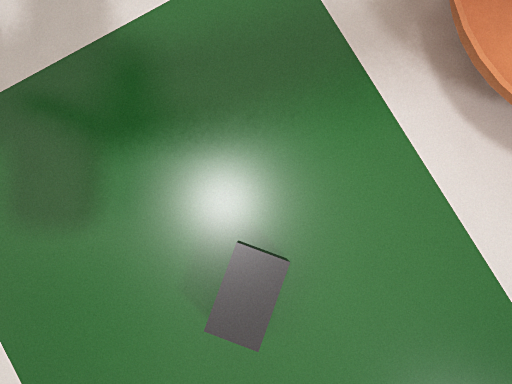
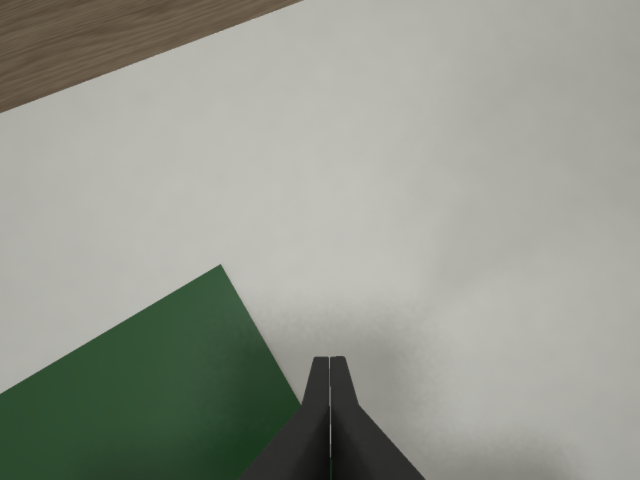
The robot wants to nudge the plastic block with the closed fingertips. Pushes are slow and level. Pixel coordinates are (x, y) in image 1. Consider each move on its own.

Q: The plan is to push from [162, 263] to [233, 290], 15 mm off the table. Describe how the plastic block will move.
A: It slides along with almost no turn.

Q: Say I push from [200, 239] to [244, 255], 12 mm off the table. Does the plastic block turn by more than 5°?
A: Yes

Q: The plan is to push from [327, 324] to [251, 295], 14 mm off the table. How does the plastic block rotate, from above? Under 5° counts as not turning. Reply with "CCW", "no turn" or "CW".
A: no turn
